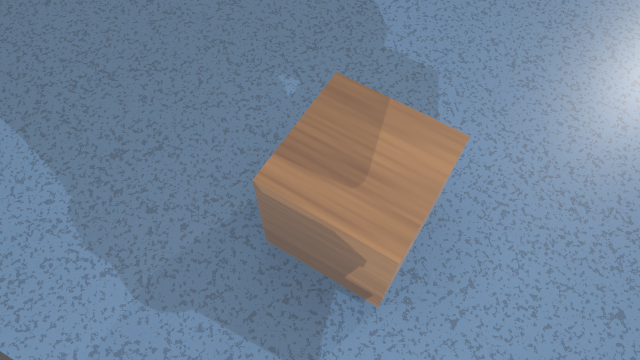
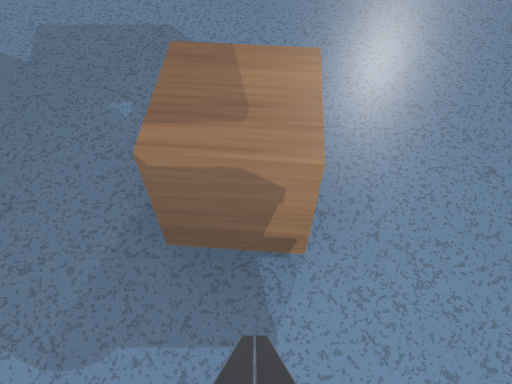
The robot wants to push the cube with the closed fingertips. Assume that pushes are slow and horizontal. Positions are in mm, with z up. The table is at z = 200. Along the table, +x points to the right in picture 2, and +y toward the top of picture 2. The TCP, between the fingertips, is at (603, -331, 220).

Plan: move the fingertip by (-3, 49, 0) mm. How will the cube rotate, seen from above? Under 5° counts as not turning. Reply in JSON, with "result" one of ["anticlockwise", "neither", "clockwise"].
{"result": "neither"}
